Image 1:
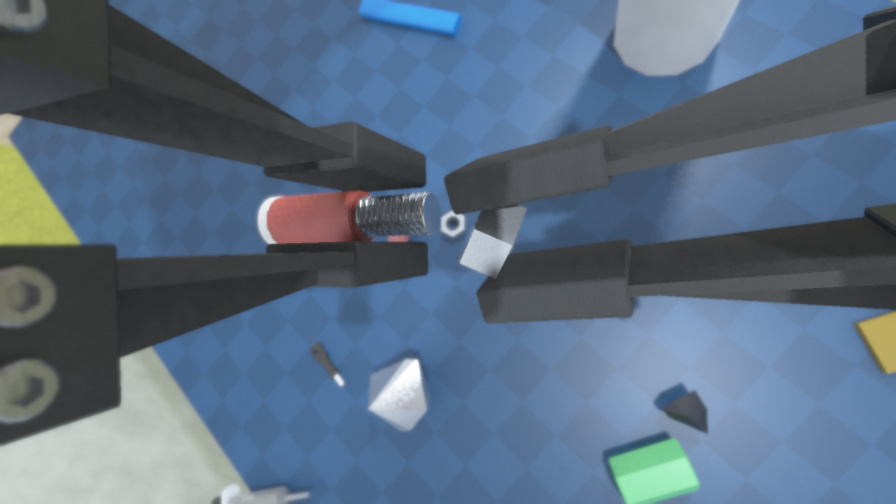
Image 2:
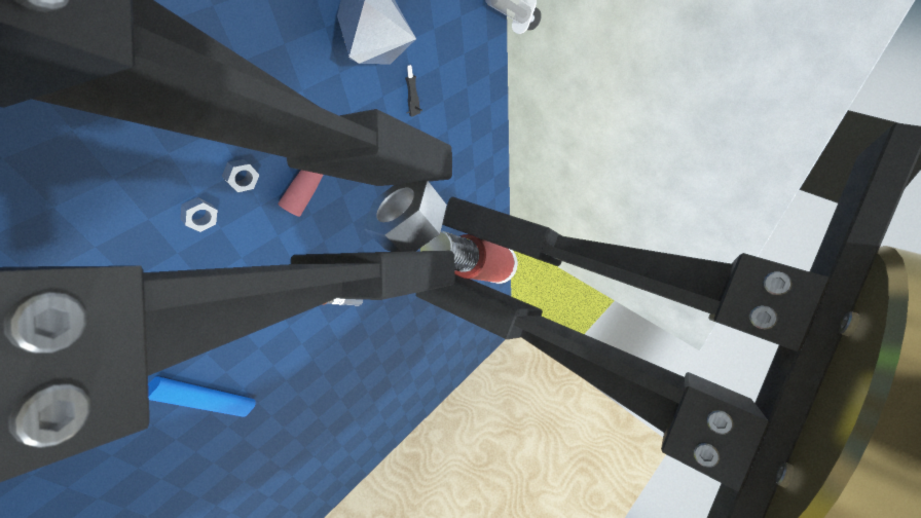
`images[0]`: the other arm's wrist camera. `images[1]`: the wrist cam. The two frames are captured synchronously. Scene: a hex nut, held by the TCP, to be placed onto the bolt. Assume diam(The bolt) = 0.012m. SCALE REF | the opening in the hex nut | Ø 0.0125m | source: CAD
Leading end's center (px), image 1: (473, 227)
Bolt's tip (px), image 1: (432, 213)
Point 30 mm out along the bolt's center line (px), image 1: (544, 206)
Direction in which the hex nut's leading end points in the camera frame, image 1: [-0.92, -0.40, 0.04]
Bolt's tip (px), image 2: (435, 248)
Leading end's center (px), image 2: (416, 228)
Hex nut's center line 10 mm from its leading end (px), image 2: (395, 205)
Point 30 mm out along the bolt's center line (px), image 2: (376, 233)
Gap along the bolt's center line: 11 mm
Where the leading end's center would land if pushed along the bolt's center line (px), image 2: (435, 233)
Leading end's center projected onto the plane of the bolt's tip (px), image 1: (435, 228)

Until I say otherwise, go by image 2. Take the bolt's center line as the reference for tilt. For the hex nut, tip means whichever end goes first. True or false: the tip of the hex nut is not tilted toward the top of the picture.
True

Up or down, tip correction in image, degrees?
Up 26°

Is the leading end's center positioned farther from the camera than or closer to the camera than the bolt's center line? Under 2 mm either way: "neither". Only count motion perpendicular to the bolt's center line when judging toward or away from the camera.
neither

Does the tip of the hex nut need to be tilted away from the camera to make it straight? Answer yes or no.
yes
